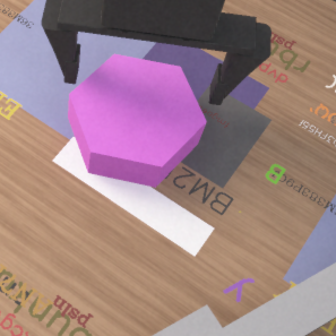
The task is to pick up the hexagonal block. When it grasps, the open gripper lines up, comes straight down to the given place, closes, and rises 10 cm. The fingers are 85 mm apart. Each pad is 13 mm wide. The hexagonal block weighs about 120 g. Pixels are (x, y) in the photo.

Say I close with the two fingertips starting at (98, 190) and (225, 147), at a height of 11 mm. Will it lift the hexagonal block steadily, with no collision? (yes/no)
no
